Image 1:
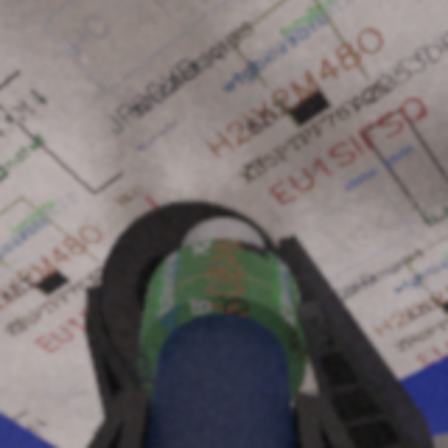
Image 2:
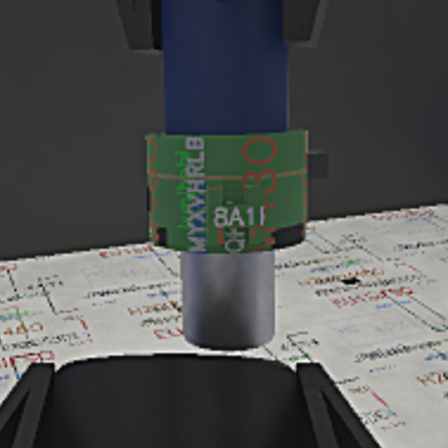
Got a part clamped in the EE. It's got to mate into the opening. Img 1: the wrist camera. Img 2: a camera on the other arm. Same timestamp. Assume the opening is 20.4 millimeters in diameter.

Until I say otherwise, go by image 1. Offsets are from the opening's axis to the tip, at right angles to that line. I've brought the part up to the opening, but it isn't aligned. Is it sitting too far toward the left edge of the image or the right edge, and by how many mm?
The right edge, 12.0 mm
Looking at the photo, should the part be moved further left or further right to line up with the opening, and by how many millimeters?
Further left, 12.0 mm
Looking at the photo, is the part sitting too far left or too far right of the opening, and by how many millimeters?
Too far right, 12.0 mm
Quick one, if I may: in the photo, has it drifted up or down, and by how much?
Up, 9.3 mm
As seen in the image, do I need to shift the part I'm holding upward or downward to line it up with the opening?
downward
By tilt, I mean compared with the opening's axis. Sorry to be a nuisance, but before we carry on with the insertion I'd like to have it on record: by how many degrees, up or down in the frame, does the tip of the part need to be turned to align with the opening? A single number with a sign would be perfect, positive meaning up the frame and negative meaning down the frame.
-28.3°
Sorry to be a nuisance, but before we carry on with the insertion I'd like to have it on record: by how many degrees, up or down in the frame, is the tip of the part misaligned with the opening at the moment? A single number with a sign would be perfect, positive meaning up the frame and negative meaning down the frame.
+28.3°
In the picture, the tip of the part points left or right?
left
